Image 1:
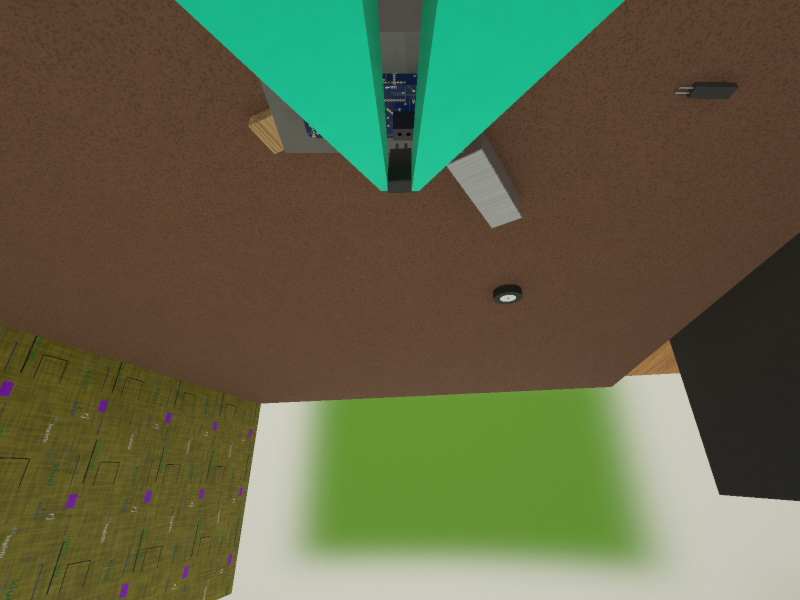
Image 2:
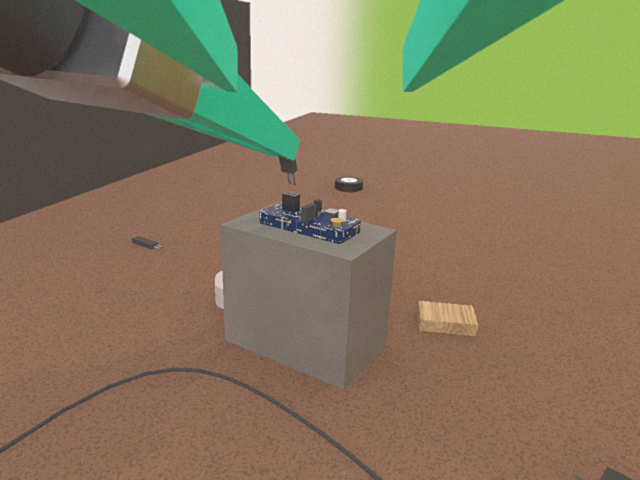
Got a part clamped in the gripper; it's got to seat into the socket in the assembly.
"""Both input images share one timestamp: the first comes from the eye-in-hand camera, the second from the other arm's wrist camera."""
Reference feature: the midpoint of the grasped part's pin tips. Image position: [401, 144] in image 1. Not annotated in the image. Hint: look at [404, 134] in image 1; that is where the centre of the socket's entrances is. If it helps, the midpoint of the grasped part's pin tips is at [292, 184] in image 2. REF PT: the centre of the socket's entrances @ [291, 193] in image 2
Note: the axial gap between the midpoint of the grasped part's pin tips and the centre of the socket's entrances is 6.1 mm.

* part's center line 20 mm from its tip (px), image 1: [400, 166]
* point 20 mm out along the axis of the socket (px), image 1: [404, 172]
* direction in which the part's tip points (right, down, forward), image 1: [0.02, -0.69, 0.72]
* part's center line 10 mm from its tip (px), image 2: [289, 169]
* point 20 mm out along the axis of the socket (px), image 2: [291, 160]
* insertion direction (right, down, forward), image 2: [-0.03, 0.93, 0.37]
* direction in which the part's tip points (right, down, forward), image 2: [0.14, 0.76, 0.64]
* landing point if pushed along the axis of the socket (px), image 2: [292, 194]
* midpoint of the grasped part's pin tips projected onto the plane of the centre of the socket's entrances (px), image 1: [401, 133]
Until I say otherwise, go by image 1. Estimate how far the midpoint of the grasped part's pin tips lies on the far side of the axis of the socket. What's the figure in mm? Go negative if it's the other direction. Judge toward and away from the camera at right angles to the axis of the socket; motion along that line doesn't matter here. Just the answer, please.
-0.5
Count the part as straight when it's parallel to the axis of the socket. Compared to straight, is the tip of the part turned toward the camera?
No
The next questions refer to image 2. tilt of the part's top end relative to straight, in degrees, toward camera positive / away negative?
+18.0°
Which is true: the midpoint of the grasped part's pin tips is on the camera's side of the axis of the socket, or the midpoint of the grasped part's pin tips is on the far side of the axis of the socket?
camera's side
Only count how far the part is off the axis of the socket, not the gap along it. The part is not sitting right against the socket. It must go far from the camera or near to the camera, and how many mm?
Far from the camera, by 1.0 mm.
